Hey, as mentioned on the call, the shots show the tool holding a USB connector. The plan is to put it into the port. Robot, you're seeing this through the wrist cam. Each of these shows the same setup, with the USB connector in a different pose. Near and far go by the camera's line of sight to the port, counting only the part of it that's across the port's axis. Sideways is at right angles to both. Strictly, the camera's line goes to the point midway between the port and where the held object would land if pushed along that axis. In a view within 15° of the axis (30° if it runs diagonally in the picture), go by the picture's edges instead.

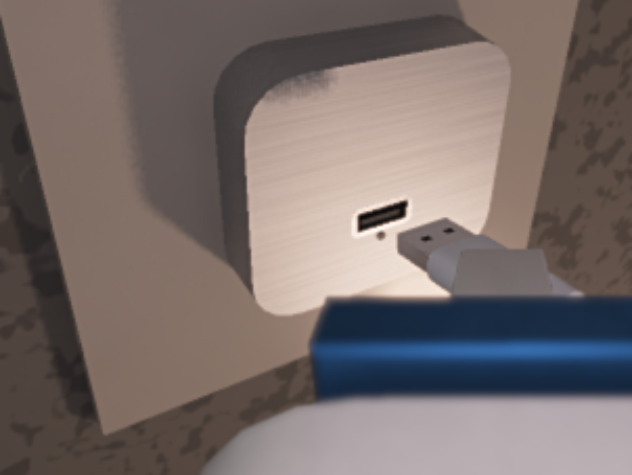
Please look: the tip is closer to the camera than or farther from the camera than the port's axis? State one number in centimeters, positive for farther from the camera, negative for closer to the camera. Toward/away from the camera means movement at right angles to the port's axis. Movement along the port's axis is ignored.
-0.69
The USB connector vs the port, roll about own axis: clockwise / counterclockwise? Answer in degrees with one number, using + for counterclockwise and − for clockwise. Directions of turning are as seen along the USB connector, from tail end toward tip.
0
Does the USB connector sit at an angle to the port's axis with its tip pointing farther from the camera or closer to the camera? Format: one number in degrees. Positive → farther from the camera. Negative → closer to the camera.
11
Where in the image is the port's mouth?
(382,216)
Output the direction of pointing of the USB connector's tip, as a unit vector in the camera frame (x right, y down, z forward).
[-0.63, -0.35, 0.69]

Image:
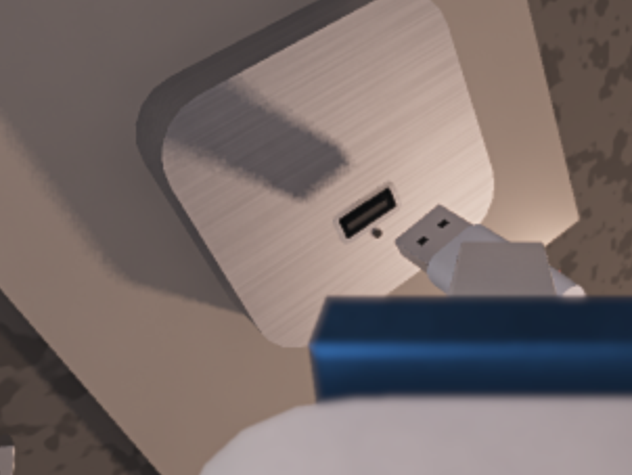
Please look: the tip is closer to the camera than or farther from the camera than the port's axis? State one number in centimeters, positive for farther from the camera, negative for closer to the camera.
0.52
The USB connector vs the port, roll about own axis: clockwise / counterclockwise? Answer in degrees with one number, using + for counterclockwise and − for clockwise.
6
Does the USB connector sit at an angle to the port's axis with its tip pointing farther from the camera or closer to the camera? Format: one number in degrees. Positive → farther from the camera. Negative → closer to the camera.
-2
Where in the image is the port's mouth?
(368,212)
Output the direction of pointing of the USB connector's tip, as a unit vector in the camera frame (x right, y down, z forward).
[-0.64, -0.39, 0.67]

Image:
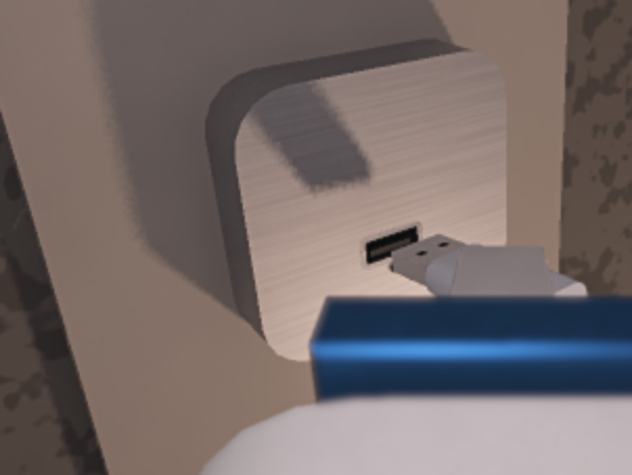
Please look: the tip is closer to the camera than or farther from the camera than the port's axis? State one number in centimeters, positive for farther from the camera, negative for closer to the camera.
-0.18
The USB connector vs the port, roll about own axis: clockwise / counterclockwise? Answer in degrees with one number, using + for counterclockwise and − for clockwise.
0
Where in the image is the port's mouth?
(392,245)
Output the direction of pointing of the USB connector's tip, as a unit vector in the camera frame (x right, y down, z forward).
[-0.67, -0.23, 0.70]

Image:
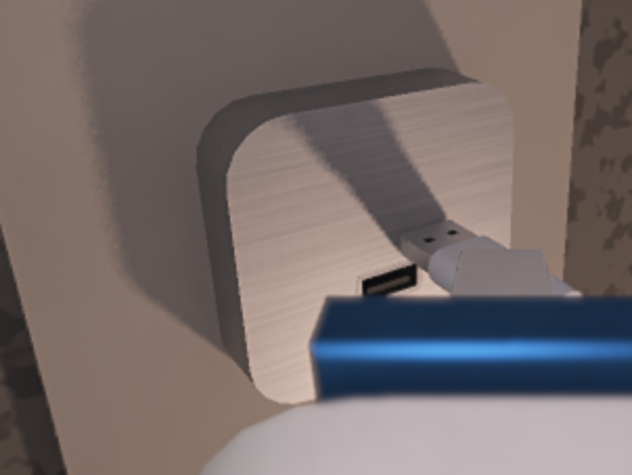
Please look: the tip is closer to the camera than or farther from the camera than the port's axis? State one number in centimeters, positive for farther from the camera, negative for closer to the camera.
0.05
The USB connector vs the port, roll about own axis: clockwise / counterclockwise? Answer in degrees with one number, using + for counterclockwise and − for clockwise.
2
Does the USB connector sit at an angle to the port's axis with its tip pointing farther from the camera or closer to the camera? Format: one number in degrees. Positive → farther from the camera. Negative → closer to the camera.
2
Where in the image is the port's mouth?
(390,282)
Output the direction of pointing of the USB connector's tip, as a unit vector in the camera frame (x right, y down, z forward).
[-0.60, -0.34, 0.73]

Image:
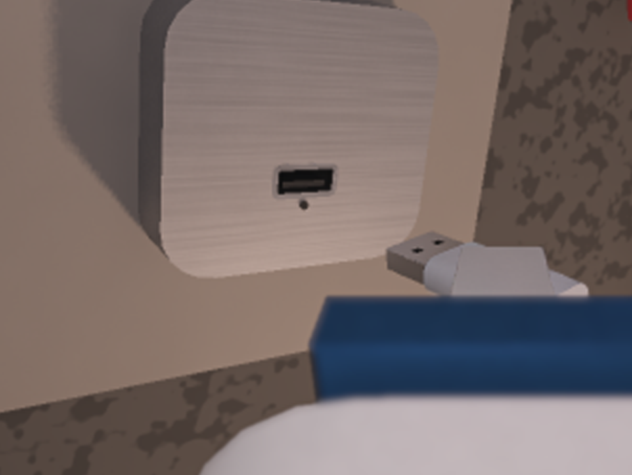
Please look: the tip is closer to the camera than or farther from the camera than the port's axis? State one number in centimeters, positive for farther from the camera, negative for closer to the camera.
0.97
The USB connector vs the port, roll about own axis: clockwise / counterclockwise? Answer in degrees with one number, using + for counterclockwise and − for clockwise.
10
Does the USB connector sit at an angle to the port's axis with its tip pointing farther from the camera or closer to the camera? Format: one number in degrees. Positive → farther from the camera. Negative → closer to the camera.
-2
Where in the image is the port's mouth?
(305,181)
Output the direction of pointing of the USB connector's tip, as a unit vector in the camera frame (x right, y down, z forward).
[-0.72, -0.25, 0.65]

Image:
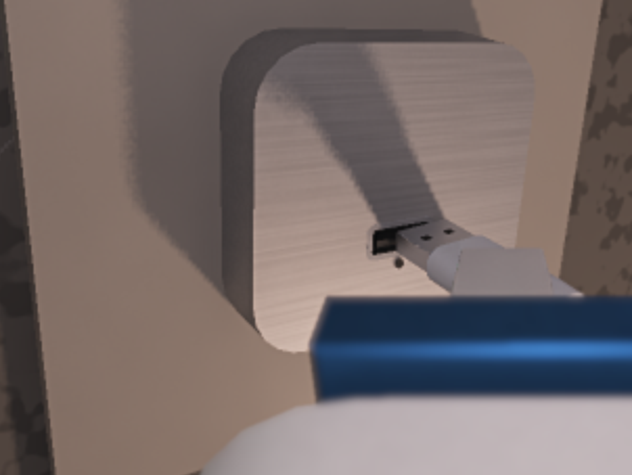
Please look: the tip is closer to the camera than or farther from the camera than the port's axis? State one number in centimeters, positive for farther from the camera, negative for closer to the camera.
0.39
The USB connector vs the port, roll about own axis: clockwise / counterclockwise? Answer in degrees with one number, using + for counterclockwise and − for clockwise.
5
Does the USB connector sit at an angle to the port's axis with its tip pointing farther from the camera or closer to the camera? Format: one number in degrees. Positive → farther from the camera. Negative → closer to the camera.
0
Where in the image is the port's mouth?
(400,237)
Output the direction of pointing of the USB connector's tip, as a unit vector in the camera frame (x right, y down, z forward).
[-0.63, -0.35, 0.69]

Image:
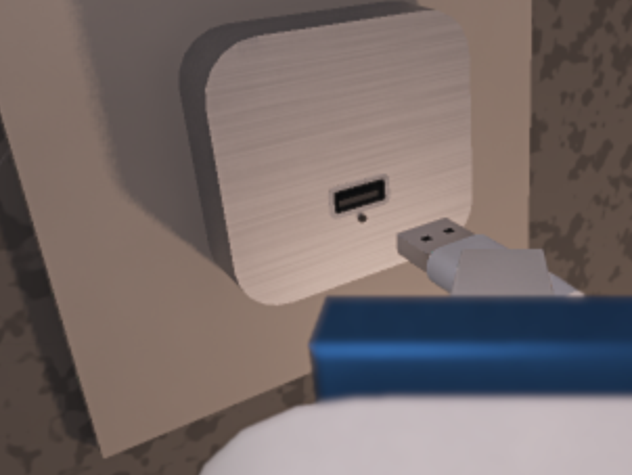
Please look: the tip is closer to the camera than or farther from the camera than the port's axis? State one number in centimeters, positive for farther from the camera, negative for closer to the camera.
0.00
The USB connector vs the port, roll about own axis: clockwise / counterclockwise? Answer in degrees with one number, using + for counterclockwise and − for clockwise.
0
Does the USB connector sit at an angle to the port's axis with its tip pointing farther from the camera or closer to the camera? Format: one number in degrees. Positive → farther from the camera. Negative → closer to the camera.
0
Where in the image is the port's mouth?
(360,196)
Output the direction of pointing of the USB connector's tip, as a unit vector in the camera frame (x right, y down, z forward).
[-0.63, -0.35, 0.69]

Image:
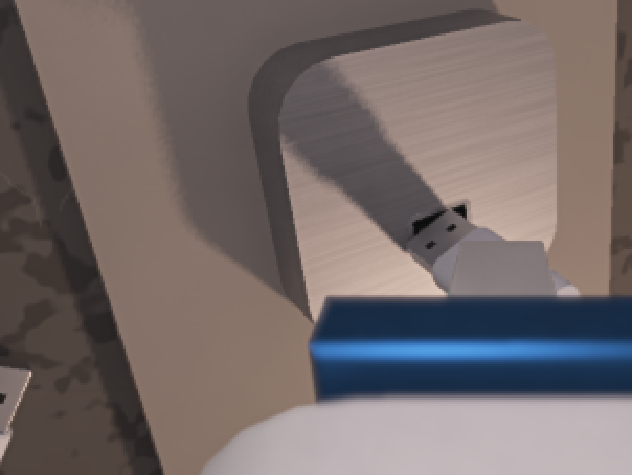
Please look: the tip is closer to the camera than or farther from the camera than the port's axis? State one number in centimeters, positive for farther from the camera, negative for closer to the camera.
-0.12
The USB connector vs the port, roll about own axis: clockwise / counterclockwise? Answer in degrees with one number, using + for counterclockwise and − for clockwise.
23
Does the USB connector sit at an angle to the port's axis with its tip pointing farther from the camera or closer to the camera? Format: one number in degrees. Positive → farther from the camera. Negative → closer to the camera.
2
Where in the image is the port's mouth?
(440,223)
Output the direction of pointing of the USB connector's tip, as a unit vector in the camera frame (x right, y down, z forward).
[-0.56, -0.36, 0.75]
